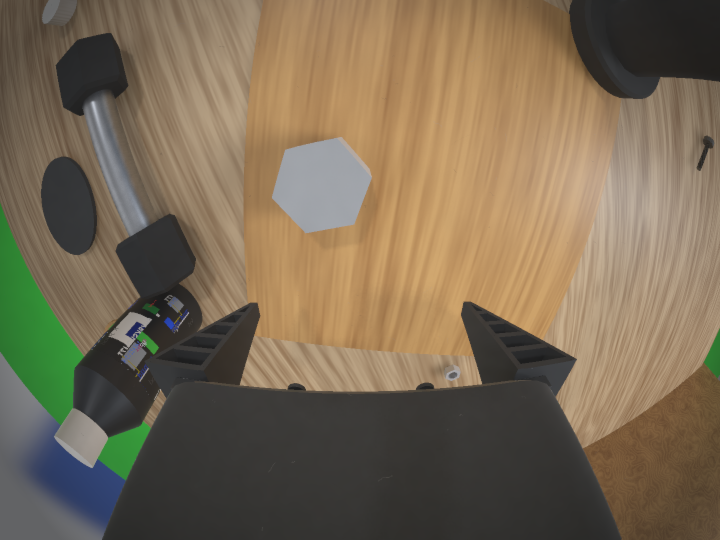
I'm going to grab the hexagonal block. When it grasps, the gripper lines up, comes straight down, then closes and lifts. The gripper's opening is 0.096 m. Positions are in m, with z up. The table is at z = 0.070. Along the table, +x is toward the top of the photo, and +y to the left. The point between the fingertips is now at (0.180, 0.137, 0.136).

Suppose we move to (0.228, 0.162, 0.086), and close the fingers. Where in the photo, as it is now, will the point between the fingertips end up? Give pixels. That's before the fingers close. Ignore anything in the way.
(314, 183)

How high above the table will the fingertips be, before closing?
0.016 m

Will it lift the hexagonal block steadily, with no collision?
Yes

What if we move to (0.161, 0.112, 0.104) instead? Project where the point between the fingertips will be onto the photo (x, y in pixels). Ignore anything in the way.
(403, 305)

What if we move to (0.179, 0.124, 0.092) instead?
(382, 269)
